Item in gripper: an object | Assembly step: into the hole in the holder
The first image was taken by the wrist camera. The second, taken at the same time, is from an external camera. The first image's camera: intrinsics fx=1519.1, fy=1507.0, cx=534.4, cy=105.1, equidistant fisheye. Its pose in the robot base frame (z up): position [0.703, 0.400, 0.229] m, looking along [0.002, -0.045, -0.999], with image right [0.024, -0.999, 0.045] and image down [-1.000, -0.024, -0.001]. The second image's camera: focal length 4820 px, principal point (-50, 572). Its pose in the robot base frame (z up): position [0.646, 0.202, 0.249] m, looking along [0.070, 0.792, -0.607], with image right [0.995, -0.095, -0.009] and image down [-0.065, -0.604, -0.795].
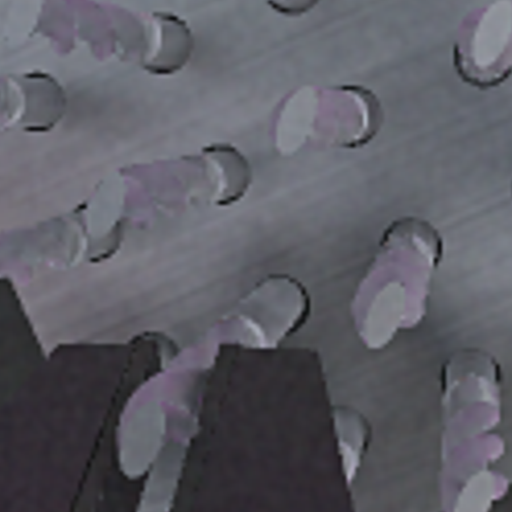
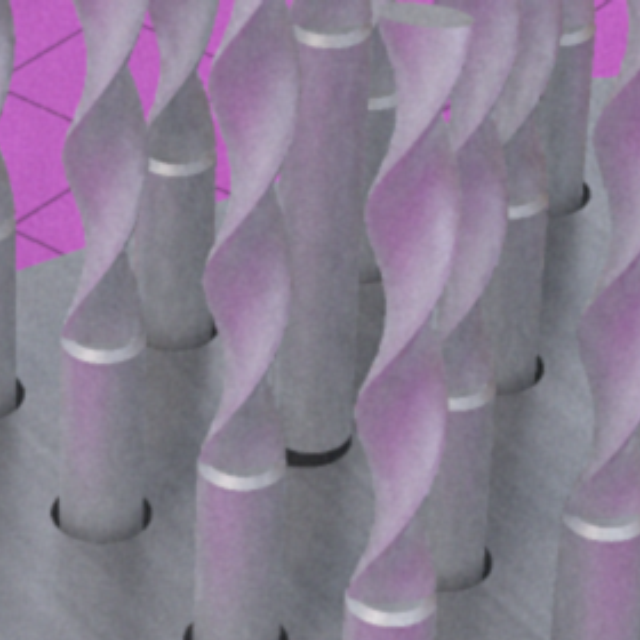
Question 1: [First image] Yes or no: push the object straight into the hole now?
Yes. It's lined up and straight, so guide it straight in.
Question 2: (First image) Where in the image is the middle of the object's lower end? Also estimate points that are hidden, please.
(279, 301)
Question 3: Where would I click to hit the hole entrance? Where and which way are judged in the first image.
(279, 305)
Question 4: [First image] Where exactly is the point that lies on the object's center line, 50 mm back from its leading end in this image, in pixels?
(175, 406)
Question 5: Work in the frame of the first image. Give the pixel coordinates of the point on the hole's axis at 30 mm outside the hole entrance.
(229, 359)
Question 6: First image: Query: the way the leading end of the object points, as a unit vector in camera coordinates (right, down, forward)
[-0.04, 0.00, 1.00]
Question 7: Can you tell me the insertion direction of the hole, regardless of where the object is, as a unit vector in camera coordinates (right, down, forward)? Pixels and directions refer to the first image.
[-0.05, 0.00, 1.00]
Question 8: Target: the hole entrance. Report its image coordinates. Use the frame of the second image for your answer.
(302, 438)
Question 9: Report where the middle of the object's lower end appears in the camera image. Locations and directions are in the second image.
(309, 435)
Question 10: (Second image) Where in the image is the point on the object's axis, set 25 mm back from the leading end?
(328, 46)
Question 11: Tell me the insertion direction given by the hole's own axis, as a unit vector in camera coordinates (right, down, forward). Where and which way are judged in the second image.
[0.01, 0.79, 0.61]
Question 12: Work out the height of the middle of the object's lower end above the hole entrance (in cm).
0.02 cm
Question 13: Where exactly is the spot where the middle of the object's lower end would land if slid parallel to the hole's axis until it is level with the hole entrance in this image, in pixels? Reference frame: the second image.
(309, 437)
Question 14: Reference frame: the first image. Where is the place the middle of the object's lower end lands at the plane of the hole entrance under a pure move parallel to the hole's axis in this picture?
(279, 301)
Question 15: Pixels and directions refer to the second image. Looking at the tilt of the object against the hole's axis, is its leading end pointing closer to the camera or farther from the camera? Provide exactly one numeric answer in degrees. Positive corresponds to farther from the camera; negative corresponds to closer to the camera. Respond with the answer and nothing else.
0
